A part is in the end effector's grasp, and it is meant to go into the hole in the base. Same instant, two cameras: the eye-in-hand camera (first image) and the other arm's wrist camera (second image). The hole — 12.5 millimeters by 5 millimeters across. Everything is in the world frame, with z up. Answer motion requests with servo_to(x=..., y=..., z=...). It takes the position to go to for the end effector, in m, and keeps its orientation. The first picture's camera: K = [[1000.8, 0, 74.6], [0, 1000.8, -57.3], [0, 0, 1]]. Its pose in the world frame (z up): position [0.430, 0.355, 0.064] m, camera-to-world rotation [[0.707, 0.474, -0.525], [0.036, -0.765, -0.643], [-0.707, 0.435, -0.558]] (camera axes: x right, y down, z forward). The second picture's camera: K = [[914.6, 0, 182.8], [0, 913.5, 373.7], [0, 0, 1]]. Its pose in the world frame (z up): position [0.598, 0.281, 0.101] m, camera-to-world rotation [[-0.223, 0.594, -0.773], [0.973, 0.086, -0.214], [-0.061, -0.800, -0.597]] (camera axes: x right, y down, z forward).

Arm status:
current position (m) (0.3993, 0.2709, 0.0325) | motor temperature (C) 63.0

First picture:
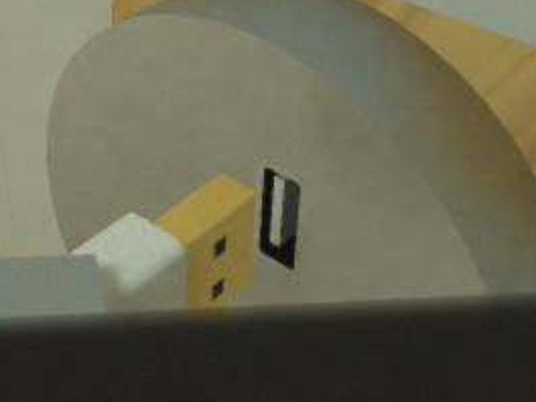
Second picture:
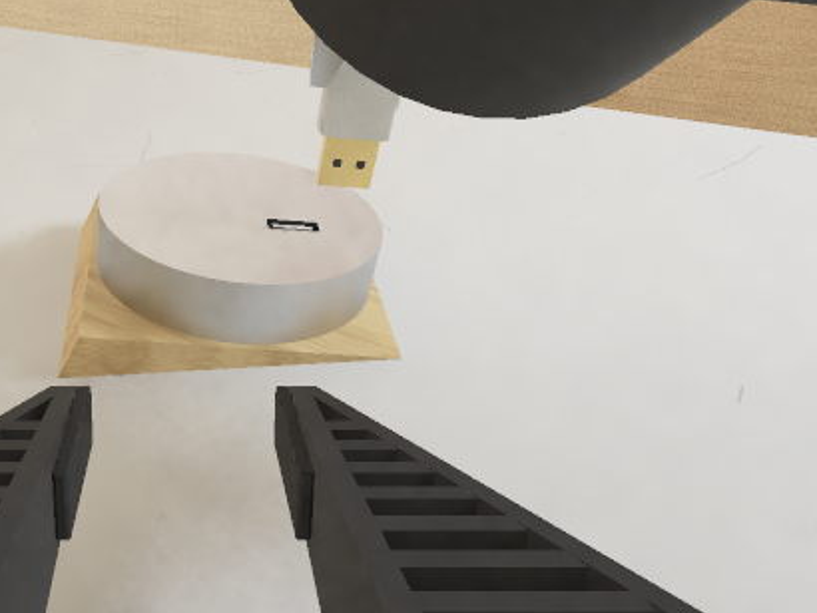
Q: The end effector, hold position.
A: servo_to(x=0.3993, y=0.2709, z=0.0325)
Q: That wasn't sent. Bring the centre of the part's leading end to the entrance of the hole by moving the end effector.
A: servo_to(x=0.3982, y=0.2596, z=0.0205)
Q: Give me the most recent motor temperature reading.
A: 63.0 C
